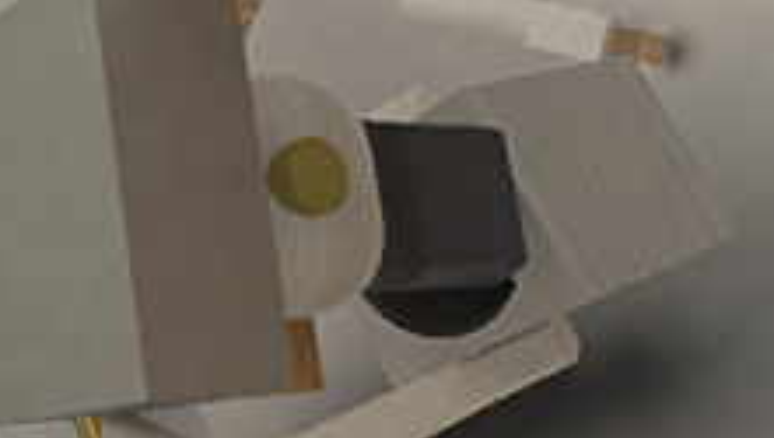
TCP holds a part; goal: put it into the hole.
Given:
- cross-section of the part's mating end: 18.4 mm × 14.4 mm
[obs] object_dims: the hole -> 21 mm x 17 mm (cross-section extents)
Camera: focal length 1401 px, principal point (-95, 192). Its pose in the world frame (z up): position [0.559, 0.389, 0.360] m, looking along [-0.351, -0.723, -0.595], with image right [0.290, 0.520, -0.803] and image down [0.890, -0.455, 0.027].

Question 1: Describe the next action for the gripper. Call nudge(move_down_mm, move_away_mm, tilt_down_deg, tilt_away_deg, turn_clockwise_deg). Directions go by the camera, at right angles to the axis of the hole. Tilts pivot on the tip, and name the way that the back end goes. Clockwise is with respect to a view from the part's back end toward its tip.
nudge(2.3, 9.3, 12, -8, -14)
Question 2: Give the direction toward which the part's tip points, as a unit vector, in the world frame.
[0.10, 0.11, -0.99]
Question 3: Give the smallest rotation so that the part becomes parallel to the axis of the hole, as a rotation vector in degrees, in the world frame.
[-6, 13, 1]
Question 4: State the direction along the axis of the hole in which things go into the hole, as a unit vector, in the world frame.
[-0.14, 0.00, -0.99]
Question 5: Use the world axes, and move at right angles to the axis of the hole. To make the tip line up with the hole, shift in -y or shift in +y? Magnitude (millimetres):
-y, 9.6 mm
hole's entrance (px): (426, 244)
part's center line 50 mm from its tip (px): (124, 204)
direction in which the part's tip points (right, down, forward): [0.88, 0.01, 0.48]
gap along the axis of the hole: 2.4 mm
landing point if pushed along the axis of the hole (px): (489, 203)
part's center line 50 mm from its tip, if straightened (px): (205, 292)
